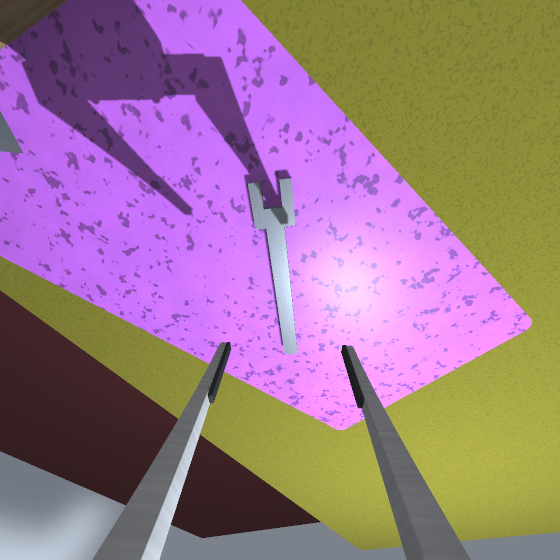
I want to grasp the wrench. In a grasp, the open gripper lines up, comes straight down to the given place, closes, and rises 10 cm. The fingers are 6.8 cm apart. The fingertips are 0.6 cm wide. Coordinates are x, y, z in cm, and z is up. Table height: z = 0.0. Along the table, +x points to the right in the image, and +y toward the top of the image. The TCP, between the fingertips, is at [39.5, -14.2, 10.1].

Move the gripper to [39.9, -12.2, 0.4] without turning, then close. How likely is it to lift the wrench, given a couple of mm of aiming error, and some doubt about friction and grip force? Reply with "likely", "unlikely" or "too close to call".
likely
